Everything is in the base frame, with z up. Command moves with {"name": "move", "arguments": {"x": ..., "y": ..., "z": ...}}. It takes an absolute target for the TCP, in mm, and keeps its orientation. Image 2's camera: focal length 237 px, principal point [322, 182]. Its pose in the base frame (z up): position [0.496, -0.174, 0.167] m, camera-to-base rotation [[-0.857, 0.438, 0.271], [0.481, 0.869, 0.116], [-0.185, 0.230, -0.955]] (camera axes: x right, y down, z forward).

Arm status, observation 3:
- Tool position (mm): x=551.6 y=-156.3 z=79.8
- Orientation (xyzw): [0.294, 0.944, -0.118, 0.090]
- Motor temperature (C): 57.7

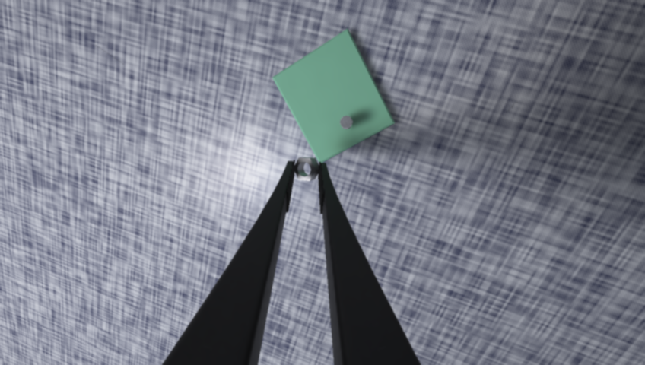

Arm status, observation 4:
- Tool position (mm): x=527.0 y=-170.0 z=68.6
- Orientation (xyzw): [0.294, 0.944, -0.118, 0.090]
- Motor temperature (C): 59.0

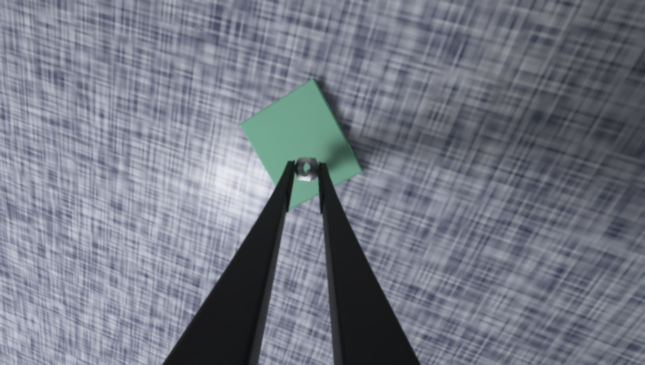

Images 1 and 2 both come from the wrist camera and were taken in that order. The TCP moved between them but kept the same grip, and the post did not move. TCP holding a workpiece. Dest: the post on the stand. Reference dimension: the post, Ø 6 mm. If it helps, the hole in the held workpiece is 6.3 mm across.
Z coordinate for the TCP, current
68.6 mm

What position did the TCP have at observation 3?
x=551.6 y=-156.3 z=79.8

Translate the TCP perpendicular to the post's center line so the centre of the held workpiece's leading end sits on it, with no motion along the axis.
{"name": "move", "arguments": {"x": 528.9, "y": -166.8, "z": 68.8}}

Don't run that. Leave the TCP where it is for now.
{"name": "move", "arguments": {"x": 527.0, "y": -170.0, "z": 68.6}}
